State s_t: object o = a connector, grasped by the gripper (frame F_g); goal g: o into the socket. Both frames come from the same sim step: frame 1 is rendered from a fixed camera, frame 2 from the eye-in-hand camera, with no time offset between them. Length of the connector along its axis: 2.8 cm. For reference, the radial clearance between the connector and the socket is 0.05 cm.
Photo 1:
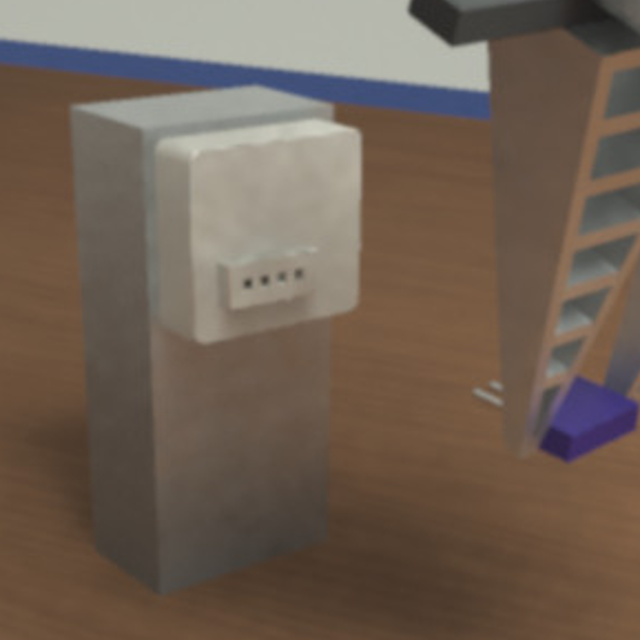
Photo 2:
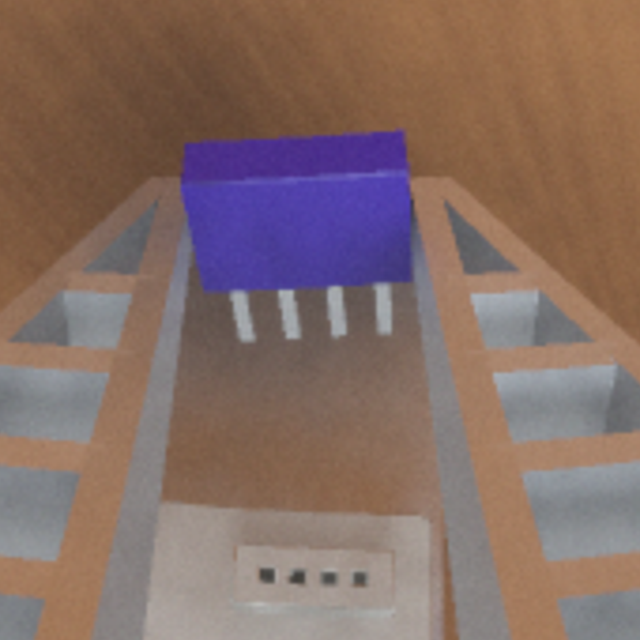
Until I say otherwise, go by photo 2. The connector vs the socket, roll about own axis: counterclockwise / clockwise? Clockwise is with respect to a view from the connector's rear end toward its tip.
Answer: counterclockwise

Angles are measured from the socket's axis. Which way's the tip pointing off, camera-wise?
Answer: Toward the camera.

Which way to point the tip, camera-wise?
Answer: Away from the camera.

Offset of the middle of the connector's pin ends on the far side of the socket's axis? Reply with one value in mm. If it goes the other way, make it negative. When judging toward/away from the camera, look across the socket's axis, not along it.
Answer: 2.8

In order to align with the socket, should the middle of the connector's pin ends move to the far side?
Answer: no
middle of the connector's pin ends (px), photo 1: x=499, y=382
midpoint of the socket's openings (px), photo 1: x=274, y=279
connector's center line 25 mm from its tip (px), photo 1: x=593, y=427
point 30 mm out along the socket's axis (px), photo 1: x=352, y=310
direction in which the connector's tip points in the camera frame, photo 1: [-0.69, -0.39, 0.61]
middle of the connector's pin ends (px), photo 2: x=316, y=331
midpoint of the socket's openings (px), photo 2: x=313, y=577
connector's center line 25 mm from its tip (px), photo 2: x=296, y=178
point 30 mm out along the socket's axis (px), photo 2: x=313, y=514
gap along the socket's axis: 78.8 mm
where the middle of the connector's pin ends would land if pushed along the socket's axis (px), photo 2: x=316, y=562
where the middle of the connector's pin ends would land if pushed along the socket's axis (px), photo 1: x=273, y=291
